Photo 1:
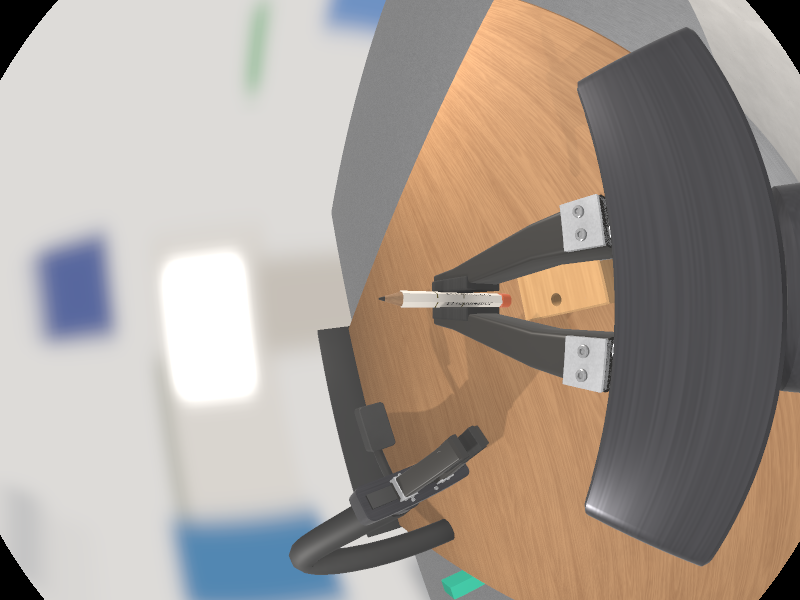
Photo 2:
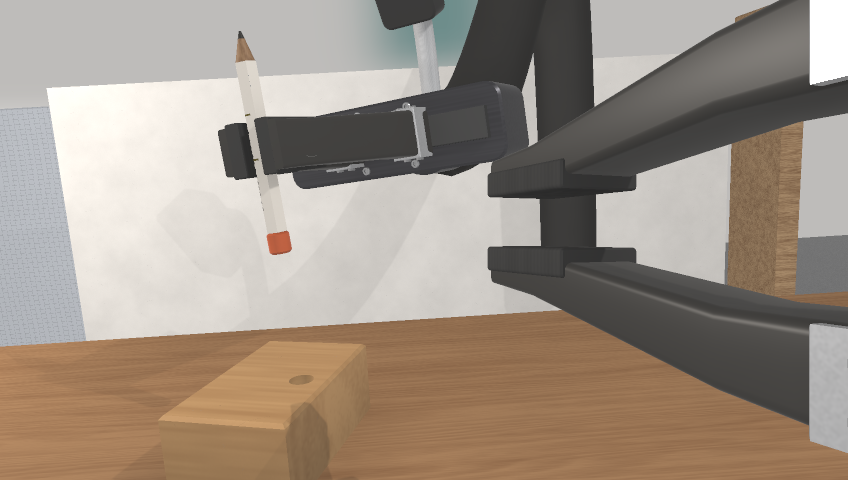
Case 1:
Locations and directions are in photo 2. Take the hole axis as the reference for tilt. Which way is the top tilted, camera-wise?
Away from the camera.
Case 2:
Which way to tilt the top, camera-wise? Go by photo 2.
Toward the camera.
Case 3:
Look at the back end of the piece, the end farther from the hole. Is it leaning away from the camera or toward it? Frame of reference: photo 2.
Away
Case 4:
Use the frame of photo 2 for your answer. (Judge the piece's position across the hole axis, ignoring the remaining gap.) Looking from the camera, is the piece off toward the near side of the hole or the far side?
Far side
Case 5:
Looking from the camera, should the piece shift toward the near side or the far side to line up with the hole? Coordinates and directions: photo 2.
Near side
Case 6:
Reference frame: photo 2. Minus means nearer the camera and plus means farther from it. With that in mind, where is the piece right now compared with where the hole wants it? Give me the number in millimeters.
+3 mm
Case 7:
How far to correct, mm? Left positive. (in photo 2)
-4 mm
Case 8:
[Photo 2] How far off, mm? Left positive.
4 mm
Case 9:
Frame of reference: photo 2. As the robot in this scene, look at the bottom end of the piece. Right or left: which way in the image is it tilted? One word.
right
